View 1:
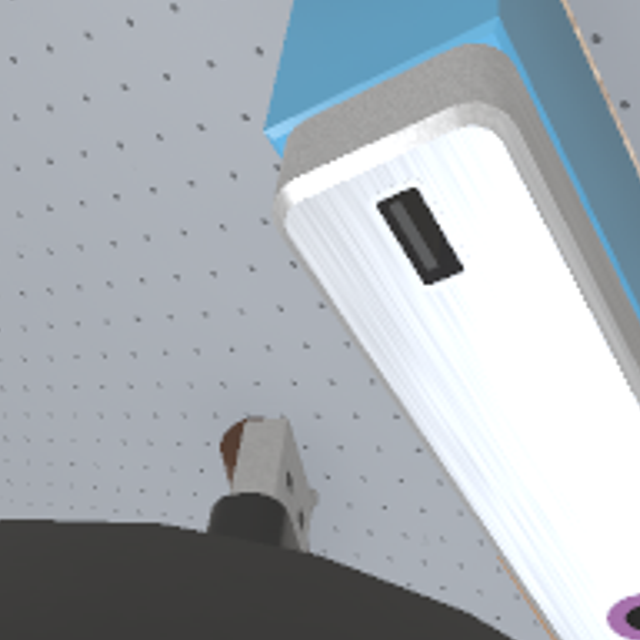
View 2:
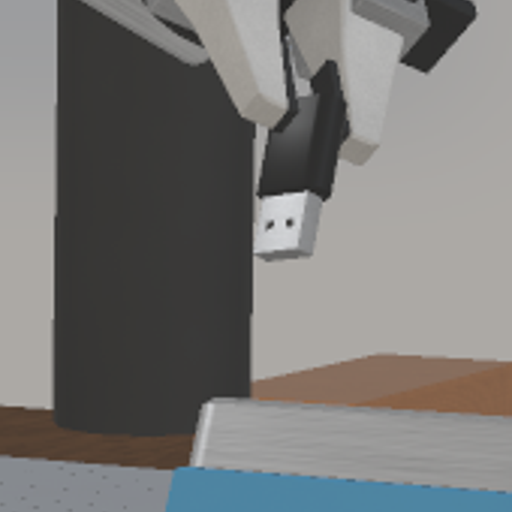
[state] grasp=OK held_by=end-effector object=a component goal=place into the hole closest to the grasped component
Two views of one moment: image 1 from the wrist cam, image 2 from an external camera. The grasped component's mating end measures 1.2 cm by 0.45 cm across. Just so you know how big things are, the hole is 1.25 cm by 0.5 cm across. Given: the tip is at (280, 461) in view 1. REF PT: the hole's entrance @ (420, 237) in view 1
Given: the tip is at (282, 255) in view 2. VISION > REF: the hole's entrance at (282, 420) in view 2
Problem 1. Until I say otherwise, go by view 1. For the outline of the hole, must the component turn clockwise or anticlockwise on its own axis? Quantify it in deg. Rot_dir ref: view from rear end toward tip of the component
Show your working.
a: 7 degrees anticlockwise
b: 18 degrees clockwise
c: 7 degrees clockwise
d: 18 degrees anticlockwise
Across its tip, its midline runs from (258, 463) to (301, 459)
Matched to the hole, that would run from (261, 468) to (299, 455)
So it's rolled about 18° clockwise
So: d

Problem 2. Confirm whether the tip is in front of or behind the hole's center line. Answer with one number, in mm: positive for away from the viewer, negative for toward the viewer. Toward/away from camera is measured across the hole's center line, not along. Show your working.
View 1: tip at (280, 461), hole at (420, 237)
View 2: tip at (282, 255), hole at (282, 420)
Let g be the gap along the axis, d the offset away from view 1's camera, and s the offset to the right in view 1
s ≈ -12.1 mm
In view 1 it looks 22.6 mm out along the axis: 0.58 g + 0.81 d + 0.06 s = 22.6
In view 2 it looks 30.7 mm out along the axis: 0.97 g + 0.21 d - 0.12 s = 30.7
Solving: g = 28.3 mm, d = 8.5 mm
So: 8.5

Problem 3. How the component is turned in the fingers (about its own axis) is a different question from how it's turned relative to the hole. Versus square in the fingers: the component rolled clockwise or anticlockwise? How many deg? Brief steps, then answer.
Across its tip, its midline runs from (258, 463) to (301, 459)
Square in the fingers, that would run from (258, 458) to (302, 464)
So it's rolled about 16° anticlockwise
So: Anticlockwise, 16 degrees

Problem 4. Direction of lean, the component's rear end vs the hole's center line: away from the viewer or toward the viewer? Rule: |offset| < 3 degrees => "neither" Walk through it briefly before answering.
If it were straight, the component would be seen about 46° from end-on
It's seen about 45° from end-on
Its rear end leans 46 - 45 = 1° toward the viewer, so its tip points away from the viewer
So: neither
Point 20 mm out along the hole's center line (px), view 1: (413, 355)
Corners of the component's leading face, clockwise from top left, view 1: (244, 419), (288, 415), (314, 501), (272, 504)
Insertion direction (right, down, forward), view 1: [0.13, -0.73, 0.68]
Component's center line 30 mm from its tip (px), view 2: (308, 112)
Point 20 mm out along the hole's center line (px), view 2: (301, 322)
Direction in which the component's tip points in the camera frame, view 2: [-0.15, 0.91, -0.39]
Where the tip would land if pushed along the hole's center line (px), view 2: (253, 396)
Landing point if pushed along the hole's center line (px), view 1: (308, 288)

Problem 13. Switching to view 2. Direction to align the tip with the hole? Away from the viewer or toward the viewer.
Away

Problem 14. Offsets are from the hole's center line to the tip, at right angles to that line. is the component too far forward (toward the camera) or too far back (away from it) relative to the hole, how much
too far forward, 13.4 mm
